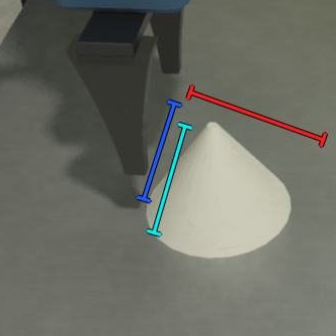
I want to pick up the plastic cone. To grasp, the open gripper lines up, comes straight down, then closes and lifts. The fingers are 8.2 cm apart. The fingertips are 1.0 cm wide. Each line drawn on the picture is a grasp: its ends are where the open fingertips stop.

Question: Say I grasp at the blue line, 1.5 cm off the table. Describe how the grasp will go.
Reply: The fingers miss it, and close on air.
